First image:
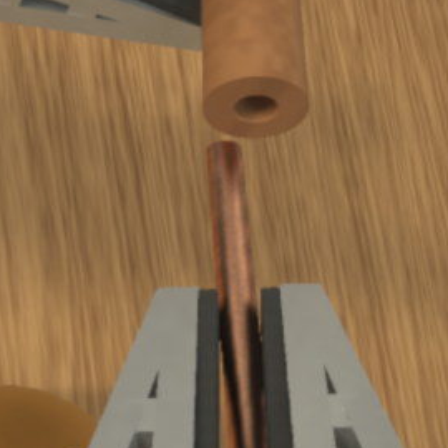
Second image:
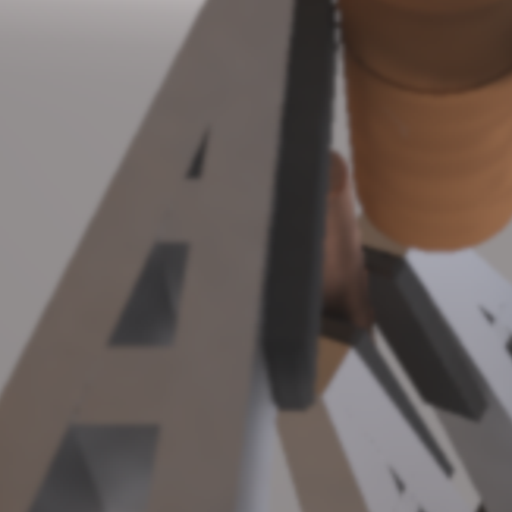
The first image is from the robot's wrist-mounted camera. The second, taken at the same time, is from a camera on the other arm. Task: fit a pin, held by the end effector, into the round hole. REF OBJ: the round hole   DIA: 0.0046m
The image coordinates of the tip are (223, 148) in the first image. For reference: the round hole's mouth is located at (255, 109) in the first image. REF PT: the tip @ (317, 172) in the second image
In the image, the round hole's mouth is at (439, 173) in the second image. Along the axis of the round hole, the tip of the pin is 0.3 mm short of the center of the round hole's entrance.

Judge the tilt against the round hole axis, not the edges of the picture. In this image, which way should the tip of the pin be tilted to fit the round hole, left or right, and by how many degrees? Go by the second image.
Right, 2 degrees
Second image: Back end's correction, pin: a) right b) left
b
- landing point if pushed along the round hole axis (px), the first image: (223, 146)
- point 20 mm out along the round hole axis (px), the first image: (263, 280)
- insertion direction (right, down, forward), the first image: [-0.02, -0.90, 0.43]
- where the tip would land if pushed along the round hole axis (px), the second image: (317, 170)
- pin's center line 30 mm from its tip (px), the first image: (246, 403)
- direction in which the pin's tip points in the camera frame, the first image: [-0.07, -0.90, 0.43]
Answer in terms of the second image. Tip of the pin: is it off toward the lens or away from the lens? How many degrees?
Toward the lens, 3°
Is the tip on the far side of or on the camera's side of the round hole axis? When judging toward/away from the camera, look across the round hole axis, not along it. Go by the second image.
far side
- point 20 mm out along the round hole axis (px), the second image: (439, 304)
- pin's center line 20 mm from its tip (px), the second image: (341, 291)
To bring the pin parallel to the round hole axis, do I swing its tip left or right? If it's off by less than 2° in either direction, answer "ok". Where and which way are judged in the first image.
right
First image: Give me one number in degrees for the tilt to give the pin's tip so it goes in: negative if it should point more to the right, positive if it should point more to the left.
-3°
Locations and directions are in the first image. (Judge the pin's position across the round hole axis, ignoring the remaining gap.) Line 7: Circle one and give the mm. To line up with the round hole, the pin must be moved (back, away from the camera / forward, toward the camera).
Forward, toward the camera, 7.3 mm
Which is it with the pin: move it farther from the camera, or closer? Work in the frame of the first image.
Move it closer to the camera, 7.3 mm.
